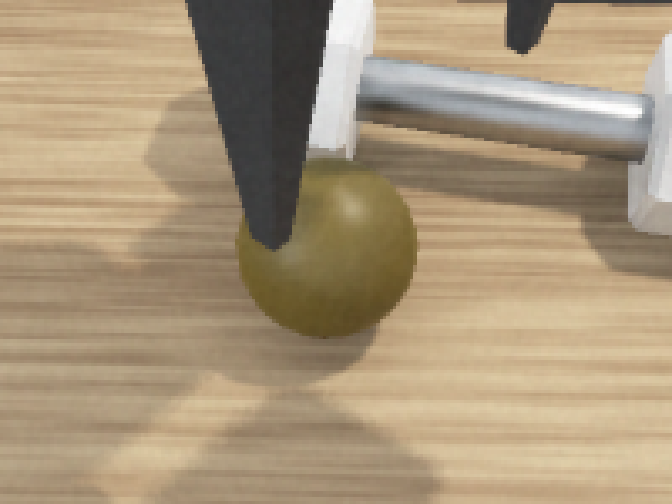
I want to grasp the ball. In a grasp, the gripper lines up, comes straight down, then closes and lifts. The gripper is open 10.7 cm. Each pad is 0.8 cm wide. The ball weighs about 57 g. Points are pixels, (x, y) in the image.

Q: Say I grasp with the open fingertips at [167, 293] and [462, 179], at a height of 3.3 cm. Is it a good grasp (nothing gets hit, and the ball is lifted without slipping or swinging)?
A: Yes.
